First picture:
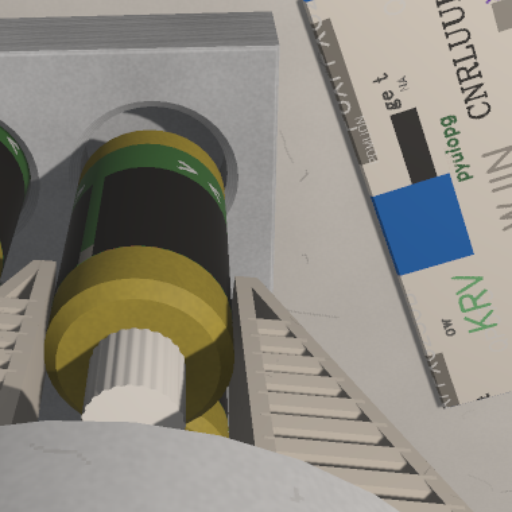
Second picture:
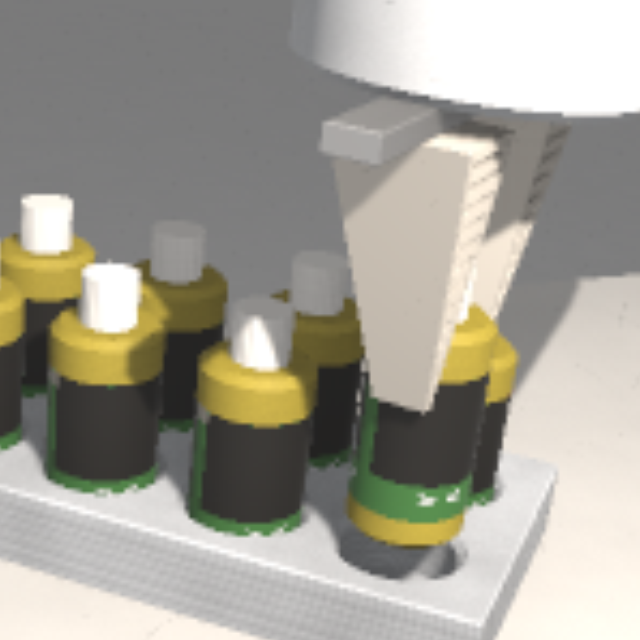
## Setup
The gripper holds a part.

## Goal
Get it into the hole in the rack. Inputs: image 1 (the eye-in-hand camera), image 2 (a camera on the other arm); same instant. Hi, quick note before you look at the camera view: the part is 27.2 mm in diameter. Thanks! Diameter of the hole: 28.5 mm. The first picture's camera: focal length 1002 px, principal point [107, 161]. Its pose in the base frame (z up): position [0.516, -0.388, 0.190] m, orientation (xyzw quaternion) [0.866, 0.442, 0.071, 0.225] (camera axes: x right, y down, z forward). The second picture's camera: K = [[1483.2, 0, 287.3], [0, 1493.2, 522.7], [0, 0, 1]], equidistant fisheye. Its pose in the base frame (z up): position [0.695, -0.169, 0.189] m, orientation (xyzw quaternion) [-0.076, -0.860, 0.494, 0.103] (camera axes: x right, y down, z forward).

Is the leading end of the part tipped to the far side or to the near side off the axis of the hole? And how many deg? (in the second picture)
0°
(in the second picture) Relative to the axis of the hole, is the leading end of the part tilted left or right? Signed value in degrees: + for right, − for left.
0
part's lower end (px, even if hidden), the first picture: [151, 191]
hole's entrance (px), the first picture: [152, 178]
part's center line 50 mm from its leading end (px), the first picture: [138, 359]
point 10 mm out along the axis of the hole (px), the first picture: [151, 204]
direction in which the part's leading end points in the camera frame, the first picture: [0.07, -0.45, 0.89]
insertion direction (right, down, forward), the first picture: [0.07, -0.45, 0.89]
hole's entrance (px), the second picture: [398, 543]
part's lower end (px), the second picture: [403, 522]
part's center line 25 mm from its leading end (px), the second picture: [418, 424]
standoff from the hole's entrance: 5.6 mm
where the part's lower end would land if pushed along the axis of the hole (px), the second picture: [399, 543]
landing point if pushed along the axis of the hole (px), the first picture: [152, 177]
